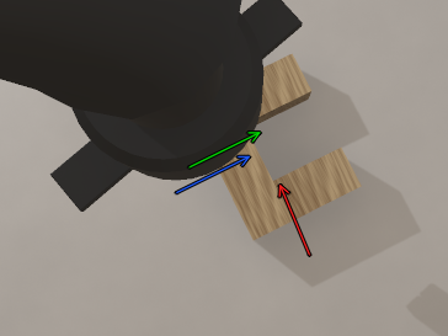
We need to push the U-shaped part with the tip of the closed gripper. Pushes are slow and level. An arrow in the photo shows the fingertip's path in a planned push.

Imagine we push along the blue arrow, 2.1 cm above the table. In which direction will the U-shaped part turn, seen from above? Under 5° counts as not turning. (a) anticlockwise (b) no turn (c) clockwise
b
